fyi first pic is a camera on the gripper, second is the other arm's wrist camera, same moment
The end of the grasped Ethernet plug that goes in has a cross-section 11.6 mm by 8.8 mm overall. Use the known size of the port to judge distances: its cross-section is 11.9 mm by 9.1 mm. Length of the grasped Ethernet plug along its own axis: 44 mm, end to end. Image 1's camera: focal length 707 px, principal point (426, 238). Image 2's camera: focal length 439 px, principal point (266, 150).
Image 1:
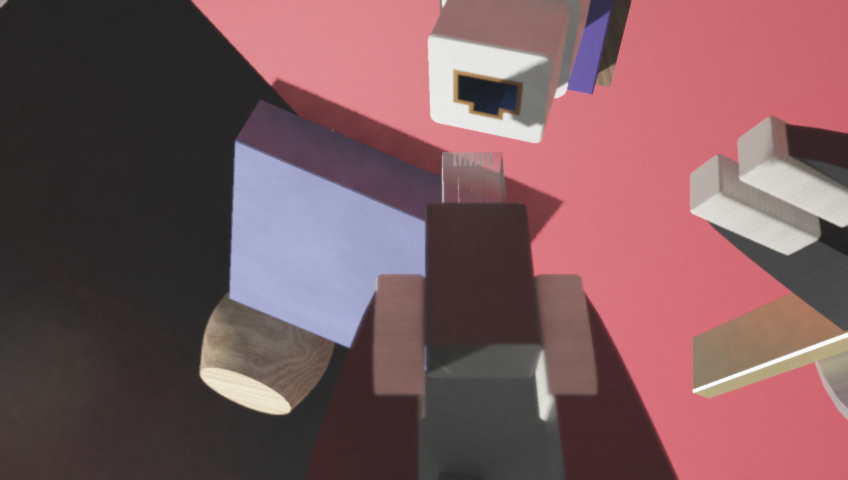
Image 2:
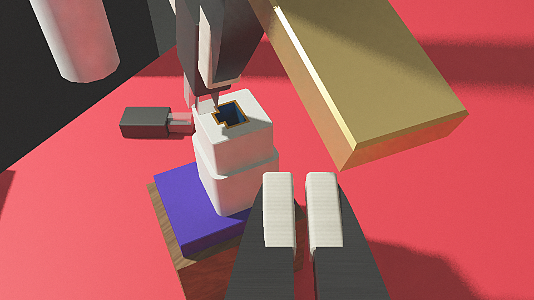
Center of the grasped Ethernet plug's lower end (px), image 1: (471, 162)
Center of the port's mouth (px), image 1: (486, 92)
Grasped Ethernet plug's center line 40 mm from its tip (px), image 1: (480, 340)
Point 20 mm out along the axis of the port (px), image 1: (458, 168)
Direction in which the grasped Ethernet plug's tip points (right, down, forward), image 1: [0.00, -0.80, 0.61]
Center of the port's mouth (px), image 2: (231, 113)
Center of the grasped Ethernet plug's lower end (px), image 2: (202, 99)
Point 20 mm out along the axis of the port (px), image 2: (226, 67)
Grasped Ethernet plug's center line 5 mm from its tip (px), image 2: (202, 90)
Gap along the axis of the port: 9.9 mm
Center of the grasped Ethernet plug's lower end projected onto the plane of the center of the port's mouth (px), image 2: (205, 121)
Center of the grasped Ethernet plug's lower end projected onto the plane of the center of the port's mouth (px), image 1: (484, 127)

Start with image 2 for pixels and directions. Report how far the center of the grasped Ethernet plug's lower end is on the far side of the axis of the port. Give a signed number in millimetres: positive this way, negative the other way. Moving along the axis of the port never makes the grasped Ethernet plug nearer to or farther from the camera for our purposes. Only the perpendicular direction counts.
-2.6

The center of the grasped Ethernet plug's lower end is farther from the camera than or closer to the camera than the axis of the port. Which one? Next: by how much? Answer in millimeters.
Closer, 2.6 mm

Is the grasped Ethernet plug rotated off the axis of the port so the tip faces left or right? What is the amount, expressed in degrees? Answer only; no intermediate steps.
Left, 7.3°

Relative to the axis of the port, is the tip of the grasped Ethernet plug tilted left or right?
Left

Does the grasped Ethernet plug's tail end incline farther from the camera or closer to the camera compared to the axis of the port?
Closer

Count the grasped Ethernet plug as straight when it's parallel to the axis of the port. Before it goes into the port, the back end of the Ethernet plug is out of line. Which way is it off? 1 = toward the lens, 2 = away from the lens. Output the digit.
1

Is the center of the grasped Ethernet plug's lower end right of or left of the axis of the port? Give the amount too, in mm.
Left, 9.4 mm

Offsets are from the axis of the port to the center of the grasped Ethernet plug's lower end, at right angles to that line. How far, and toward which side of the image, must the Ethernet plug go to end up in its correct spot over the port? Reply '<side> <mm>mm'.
right 9.4mm
